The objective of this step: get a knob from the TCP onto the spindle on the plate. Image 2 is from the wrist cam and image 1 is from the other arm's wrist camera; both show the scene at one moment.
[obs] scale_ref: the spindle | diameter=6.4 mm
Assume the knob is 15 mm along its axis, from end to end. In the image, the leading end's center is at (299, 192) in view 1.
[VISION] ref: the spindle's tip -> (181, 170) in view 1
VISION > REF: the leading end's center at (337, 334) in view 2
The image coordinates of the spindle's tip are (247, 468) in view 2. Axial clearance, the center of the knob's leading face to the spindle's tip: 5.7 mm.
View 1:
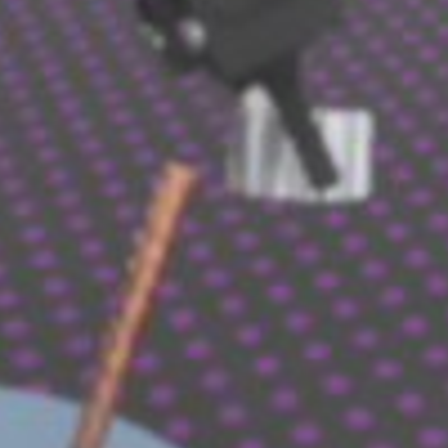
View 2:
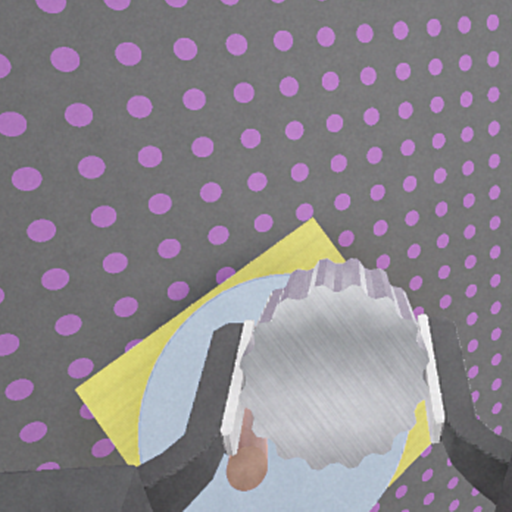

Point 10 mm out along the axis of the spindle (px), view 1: (197, 121)
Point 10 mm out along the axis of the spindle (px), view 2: (245, 491)
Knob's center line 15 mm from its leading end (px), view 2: (336, 377)
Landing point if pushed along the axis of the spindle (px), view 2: (333, 332)
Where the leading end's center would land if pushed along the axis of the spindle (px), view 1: (288, 220)
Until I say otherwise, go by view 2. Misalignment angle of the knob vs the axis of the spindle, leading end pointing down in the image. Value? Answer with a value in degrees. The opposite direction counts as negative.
-17
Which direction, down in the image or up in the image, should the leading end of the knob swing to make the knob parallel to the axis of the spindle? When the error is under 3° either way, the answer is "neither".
Down
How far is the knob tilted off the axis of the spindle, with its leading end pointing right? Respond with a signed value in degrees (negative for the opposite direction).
8
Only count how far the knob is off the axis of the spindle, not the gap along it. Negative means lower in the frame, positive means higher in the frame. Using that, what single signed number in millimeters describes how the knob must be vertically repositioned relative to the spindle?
-20.4 mm
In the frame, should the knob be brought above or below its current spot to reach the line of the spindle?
Below
